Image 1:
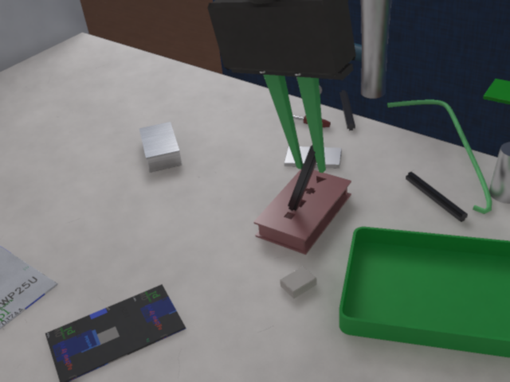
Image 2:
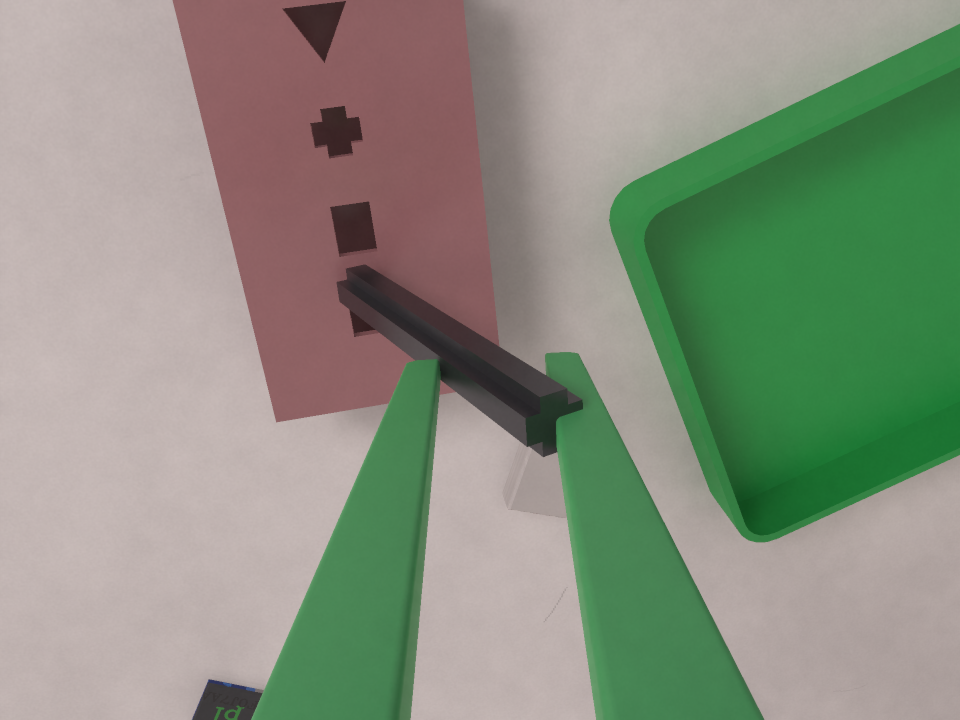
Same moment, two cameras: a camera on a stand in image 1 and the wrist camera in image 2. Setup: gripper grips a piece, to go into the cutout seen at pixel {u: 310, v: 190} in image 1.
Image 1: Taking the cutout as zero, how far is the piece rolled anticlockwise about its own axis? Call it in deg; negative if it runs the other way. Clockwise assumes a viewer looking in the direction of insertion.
-2

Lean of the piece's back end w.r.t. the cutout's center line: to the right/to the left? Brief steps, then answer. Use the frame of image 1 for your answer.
Leading end at (292, 207)
50 mm back along its center line: (307, 171)
If it were straight, that would be at (289, 164)
The difference has a component of 16.7 px to the right
At about 1.12 px/mm, that's 16.7 / 1.12 = 14.9 mm
Its back end leans asin(14.9 / 50) = 17° that way, so its leading end points to the left
Answer: Right

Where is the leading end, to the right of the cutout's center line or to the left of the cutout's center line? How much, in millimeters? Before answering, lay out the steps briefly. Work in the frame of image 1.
Leading end at (292, 207), cutout at (310, 190)
Gap along the axis ≈ 3.3 mm
Pushed straight in, it lands at (292, 209)
Its miss has a component of 18.3 px to the left
Scale that way ≈ 1.03 px/mm
Offset = 18.3 / 1.03 = 17.8 mm
Answer: Left, 17.8 mm

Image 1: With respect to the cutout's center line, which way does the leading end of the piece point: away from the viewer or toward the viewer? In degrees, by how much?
Away, 9°

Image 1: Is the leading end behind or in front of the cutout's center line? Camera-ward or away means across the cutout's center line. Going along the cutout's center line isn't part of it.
In front

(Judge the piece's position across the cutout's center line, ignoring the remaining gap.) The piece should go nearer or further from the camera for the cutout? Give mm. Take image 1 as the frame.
Further, 27.6 mm.
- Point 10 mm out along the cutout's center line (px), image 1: (309, 182)
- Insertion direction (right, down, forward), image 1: [0.08, 0.79, 0.61]
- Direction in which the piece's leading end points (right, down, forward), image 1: [-0.21, 0.67, 0.71]
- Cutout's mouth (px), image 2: (336, 132)
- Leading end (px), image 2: (358, 287)
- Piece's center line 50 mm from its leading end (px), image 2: (461, 358)
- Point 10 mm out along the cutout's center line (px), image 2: (337, 141)
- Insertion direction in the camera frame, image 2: [-0.16, -0.42, 0.90]
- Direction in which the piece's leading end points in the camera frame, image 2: [-0.47, -0.31, 0.82]
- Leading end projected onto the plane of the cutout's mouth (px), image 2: (358, 282)
